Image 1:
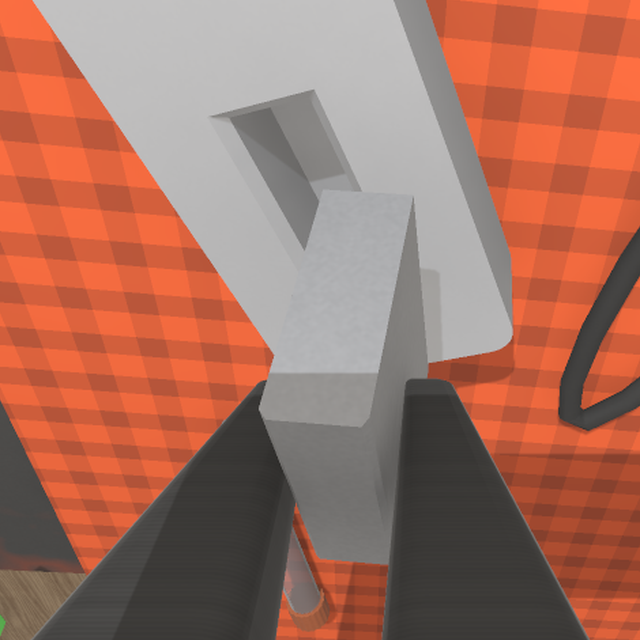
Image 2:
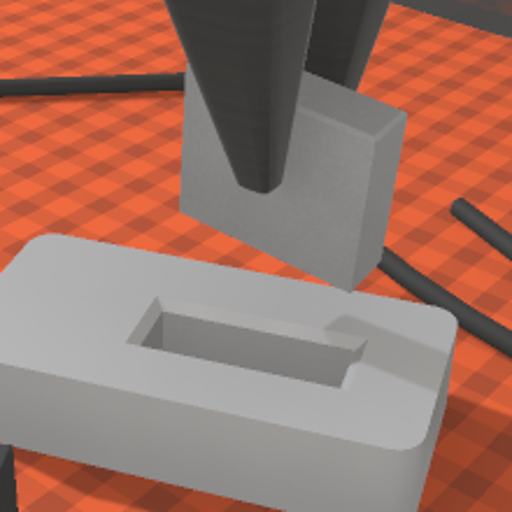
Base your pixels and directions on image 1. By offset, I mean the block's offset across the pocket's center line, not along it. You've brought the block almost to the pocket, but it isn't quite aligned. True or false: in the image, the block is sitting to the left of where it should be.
False
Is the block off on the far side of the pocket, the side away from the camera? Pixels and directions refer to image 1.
No
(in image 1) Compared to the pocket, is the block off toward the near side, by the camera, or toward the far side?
Toward the near side, 3.5 mm.
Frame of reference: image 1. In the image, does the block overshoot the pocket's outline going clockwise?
Yes.
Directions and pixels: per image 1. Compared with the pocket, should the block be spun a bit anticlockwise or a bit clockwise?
anticlockwise
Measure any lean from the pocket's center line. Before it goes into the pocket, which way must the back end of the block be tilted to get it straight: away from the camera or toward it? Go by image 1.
The back end must be tilted 7° toward the camera.
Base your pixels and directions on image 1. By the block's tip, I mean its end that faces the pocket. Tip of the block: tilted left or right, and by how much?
Right by 3°
